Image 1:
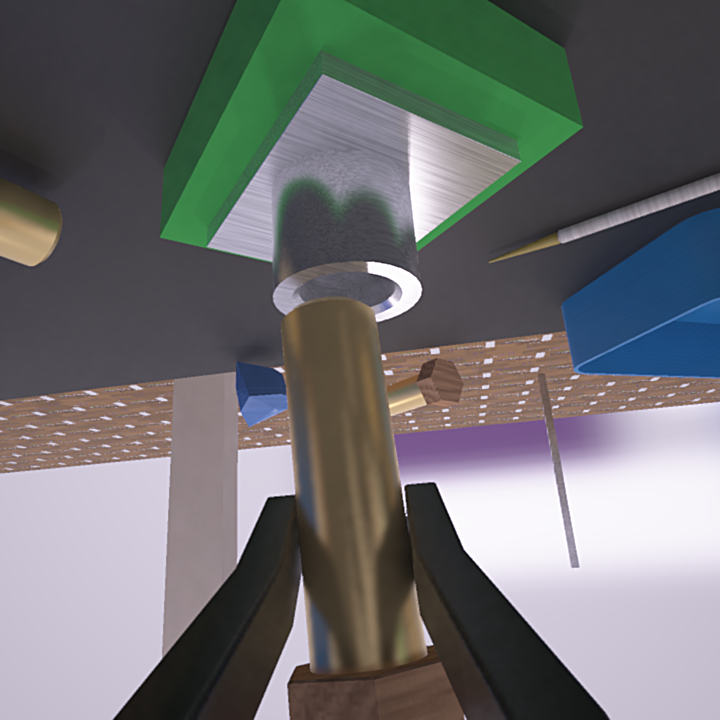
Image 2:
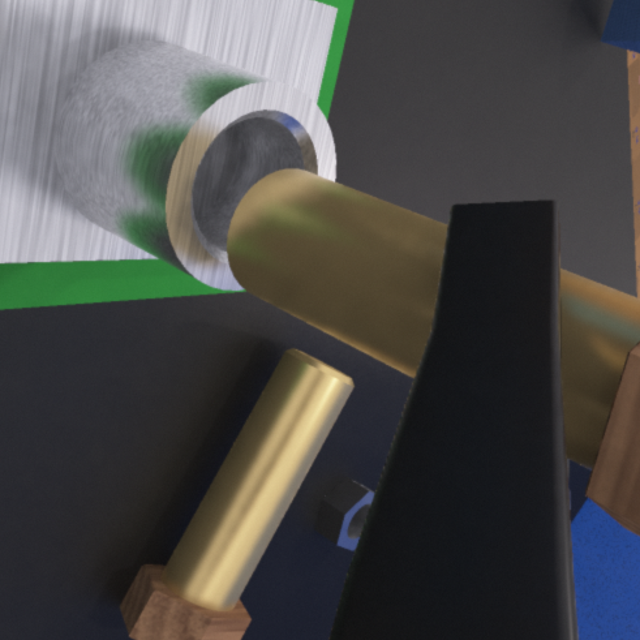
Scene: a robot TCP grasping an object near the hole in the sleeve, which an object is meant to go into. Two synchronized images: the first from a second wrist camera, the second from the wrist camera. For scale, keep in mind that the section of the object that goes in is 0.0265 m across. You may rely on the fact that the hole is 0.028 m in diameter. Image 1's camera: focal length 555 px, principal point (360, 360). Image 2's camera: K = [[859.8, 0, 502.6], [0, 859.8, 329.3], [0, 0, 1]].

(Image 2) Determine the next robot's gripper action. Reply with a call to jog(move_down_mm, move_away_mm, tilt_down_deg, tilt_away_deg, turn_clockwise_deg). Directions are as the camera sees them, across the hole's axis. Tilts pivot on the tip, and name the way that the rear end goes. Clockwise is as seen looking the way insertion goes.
jog(-6.0, -2.7, 1, 4, 0)
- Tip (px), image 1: (327, 315)
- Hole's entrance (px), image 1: (347, 297)
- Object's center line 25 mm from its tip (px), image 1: (337, 400)
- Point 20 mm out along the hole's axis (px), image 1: (351, 363)
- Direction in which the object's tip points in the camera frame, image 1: [-0.13, -0.93, 0.35]
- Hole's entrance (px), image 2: (258, 190)
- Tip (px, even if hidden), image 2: (277, 231)
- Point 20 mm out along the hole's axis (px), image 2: (331, 222)
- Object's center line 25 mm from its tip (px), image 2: (365, 271)
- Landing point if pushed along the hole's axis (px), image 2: (255, 221)
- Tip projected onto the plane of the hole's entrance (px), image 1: (326, 294)
